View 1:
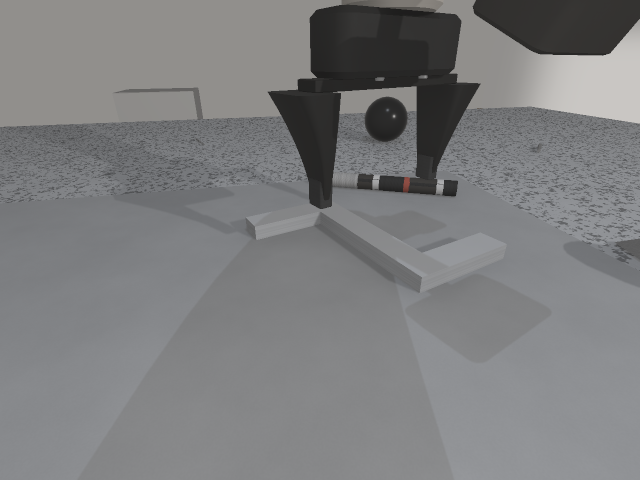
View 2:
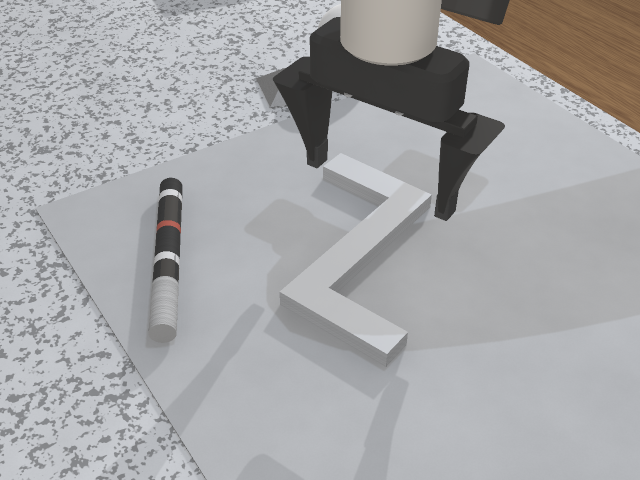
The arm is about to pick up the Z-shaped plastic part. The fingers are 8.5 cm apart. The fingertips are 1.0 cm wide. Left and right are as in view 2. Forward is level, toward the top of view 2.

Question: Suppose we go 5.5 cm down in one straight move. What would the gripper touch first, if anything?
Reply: The table
